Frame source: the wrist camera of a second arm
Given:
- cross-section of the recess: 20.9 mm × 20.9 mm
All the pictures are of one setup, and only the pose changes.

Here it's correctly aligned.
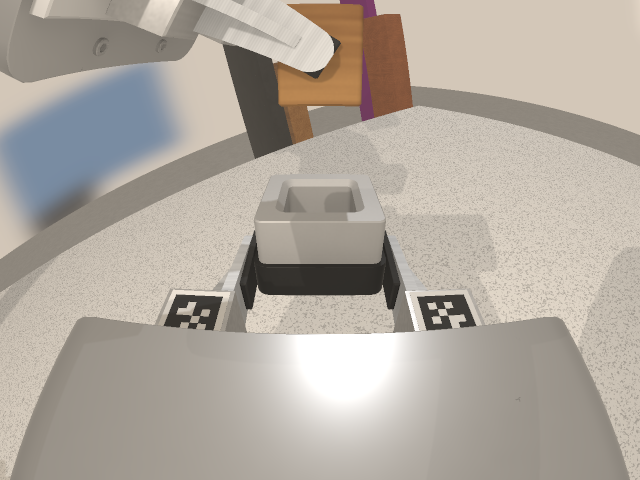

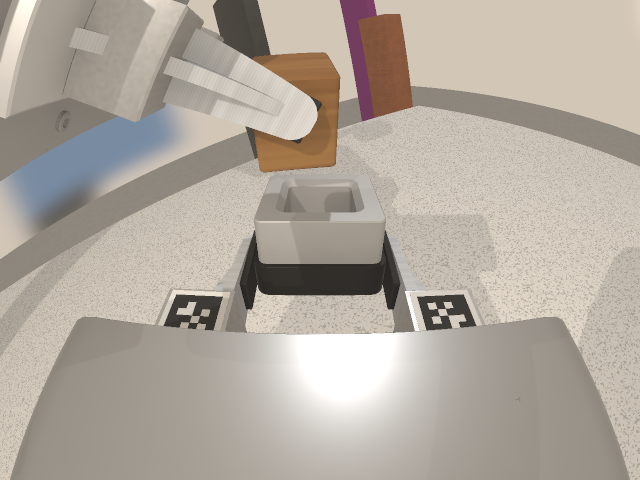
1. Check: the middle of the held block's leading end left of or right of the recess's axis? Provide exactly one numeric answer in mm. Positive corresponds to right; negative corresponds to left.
-7.0

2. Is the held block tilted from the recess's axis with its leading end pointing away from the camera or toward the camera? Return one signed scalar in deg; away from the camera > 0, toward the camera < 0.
19

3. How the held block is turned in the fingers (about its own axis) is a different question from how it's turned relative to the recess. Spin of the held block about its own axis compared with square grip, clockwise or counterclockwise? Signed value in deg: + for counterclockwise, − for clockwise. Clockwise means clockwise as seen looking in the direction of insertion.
-4

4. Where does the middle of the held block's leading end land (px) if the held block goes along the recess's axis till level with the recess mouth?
(296, 193)

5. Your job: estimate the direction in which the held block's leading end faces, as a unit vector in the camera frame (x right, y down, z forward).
[-0.01, 0.63, 0.78]

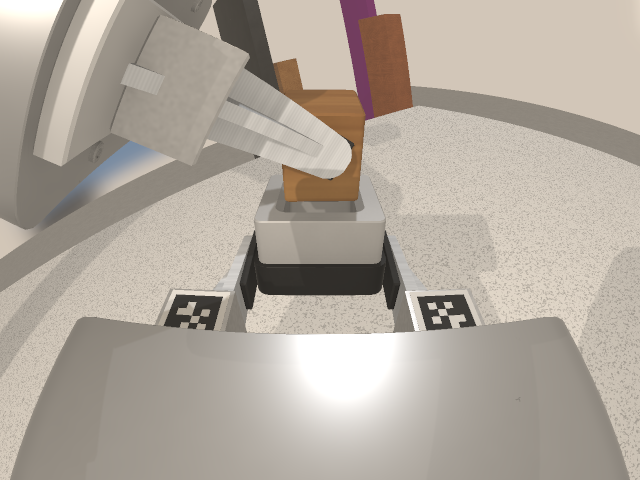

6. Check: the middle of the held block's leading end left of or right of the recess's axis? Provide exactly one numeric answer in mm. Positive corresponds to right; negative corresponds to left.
0.2

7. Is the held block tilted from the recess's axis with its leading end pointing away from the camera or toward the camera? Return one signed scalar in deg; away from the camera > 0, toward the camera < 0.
12

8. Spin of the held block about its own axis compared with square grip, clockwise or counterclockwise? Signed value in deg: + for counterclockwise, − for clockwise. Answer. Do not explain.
-13

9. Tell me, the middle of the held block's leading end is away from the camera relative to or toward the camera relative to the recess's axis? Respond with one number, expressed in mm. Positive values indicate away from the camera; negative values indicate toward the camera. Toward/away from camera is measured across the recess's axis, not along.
0.0

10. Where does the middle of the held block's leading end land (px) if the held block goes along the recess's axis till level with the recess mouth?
(320, 193)

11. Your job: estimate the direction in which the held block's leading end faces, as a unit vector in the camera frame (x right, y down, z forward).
[0.00, 0.71, 0.70]

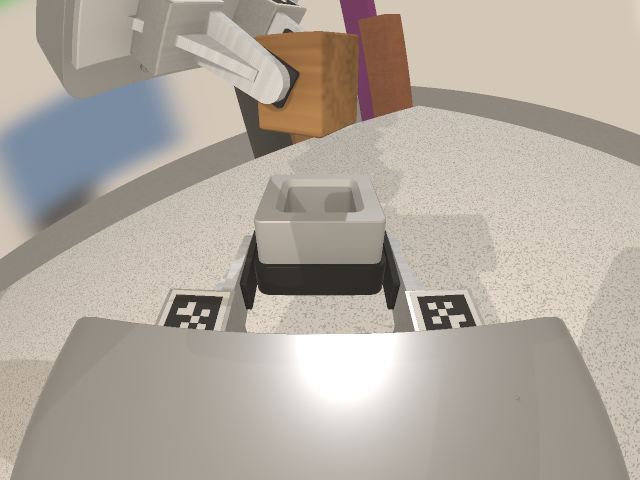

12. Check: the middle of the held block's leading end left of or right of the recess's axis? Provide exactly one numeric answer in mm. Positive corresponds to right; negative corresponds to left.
-3.0

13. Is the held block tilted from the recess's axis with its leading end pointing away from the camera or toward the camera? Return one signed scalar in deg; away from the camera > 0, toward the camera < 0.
3

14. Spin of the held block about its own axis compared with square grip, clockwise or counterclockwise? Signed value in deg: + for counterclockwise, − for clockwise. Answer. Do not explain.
0

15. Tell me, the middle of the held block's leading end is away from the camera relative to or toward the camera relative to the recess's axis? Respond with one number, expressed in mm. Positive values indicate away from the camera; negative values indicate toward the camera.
0.1

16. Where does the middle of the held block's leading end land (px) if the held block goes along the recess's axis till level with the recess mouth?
(310, 193)

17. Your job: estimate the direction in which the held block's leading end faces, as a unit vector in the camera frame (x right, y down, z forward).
[0.00, 0.81, 0.59]

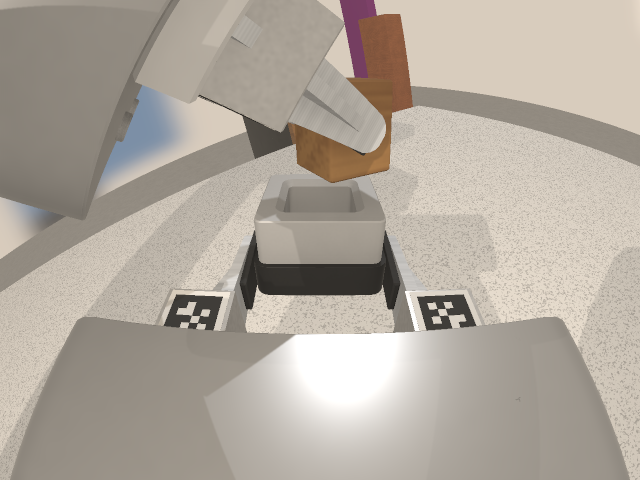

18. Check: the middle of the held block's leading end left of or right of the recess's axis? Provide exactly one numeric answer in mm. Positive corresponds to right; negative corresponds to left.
6.5

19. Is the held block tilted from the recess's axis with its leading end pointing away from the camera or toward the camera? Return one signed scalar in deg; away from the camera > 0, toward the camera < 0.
-1

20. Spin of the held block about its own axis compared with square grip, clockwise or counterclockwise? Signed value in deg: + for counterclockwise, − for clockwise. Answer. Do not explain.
0

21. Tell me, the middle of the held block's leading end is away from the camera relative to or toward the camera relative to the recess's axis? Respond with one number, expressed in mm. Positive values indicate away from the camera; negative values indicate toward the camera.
-0.1

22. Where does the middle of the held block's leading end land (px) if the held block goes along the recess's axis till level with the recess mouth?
(341, 194)

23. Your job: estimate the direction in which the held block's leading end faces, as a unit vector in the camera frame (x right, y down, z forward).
[0.03, 0.85, 0.53]

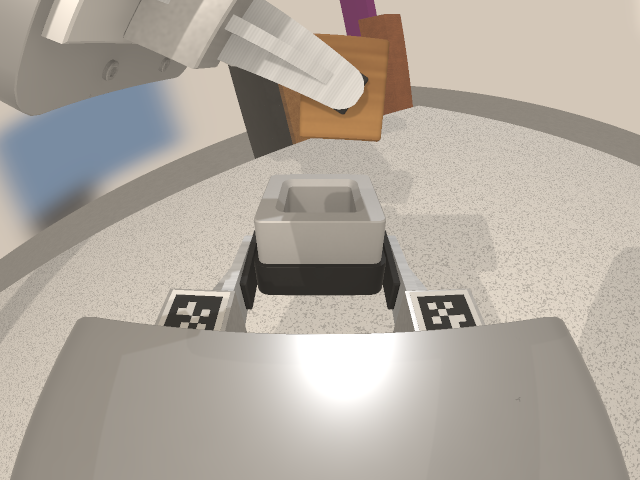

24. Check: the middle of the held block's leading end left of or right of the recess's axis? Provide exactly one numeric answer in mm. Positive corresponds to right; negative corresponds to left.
4.8

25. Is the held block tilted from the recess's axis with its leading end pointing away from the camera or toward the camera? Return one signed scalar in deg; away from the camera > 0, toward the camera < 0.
-1

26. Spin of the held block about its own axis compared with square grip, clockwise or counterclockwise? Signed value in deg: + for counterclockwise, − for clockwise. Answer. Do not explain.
-3

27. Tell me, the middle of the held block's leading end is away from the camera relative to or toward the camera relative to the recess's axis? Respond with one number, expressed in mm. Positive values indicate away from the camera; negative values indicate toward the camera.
-1.9

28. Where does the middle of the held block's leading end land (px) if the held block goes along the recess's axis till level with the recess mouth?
(335, 196)

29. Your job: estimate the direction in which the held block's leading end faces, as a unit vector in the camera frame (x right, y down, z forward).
[-0.04, 0.86, 0.52]

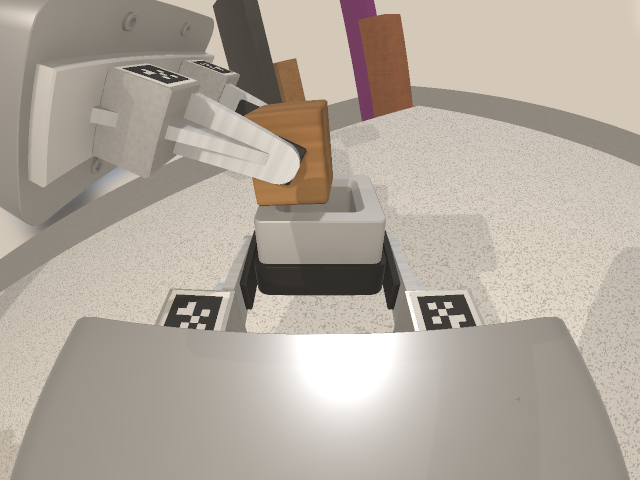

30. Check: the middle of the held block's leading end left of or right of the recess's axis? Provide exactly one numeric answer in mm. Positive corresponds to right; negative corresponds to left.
-6.7

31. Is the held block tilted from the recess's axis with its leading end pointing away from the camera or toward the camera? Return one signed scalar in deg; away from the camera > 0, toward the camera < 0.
0

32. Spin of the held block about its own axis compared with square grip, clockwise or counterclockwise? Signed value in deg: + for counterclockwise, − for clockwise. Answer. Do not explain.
-7

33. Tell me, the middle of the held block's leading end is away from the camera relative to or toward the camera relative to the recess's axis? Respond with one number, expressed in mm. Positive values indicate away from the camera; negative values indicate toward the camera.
-0.1

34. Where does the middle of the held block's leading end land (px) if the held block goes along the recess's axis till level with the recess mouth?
(297, 194)

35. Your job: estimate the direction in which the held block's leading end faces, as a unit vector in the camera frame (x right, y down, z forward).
[0.09, 0.84, 0.54]

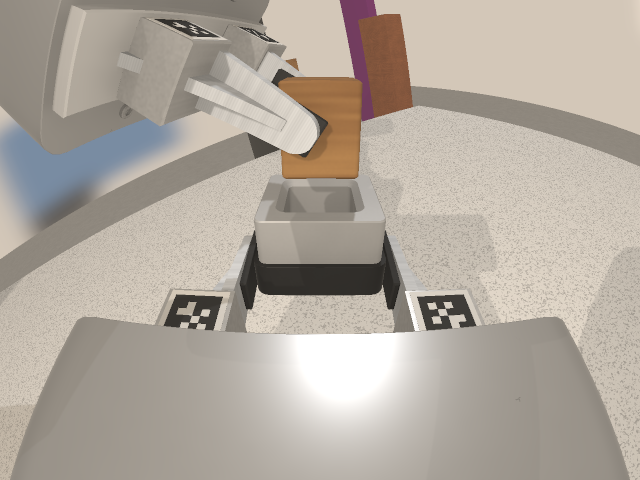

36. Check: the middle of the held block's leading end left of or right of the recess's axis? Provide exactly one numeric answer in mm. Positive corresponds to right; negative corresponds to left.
0.1

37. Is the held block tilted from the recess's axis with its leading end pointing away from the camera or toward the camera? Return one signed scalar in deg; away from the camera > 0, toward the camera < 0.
0

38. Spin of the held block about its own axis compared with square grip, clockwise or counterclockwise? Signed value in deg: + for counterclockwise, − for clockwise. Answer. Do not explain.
13

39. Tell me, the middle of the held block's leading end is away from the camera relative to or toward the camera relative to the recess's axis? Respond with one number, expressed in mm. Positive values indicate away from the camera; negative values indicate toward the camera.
-0.2

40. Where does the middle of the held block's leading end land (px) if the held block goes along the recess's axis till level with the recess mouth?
(320, 193)

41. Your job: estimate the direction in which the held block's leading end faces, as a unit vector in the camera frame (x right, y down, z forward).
[0.00, 0.84, 0.54]
